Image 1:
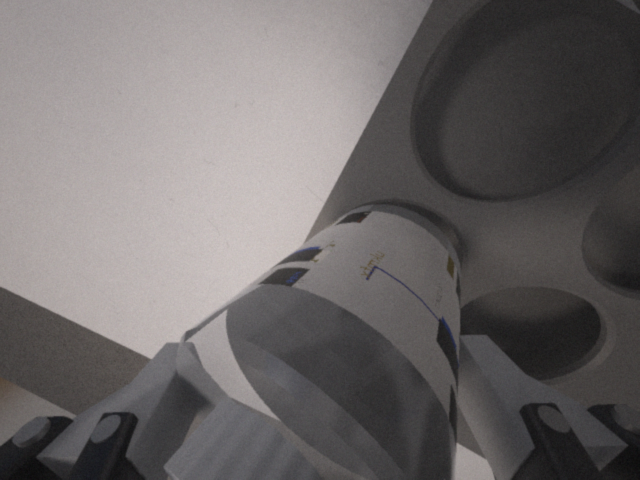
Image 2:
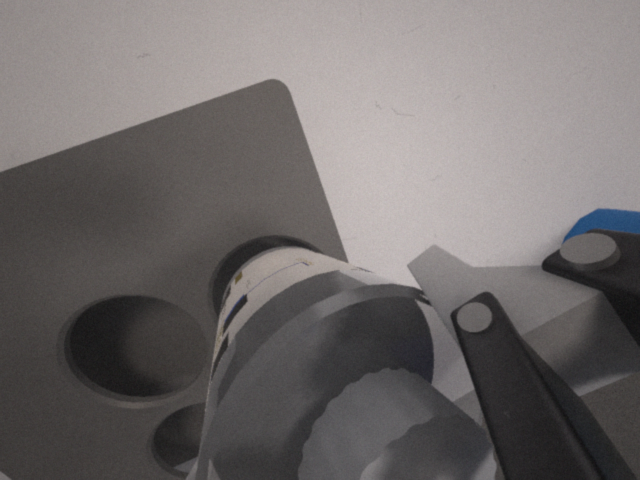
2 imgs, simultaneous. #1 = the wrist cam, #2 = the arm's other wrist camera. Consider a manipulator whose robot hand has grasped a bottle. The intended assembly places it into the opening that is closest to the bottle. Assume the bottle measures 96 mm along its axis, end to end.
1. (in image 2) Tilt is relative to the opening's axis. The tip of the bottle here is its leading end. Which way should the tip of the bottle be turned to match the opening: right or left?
Right

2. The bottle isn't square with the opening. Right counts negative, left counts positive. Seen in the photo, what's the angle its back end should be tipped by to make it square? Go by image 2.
10.5°

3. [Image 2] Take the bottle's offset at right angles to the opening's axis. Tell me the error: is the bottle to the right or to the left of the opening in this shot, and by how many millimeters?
To the right, 5.2 millimeters

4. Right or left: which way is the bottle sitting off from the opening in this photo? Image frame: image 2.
right

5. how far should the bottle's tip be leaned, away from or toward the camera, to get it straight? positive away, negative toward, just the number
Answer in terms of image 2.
-11.1°

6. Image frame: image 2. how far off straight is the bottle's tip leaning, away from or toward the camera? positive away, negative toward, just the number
+11.1°

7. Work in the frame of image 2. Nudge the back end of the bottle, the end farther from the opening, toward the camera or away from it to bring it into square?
Away from it
